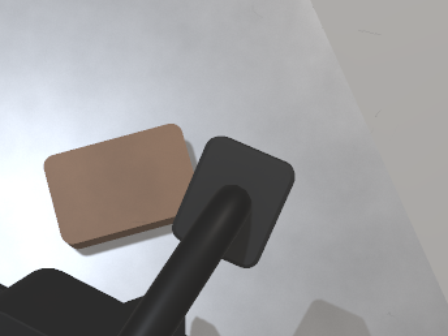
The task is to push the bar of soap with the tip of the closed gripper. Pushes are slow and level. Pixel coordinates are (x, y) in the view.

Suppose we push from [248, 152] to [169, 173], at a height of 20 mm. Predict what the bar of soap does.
It slides along with almost no turn.
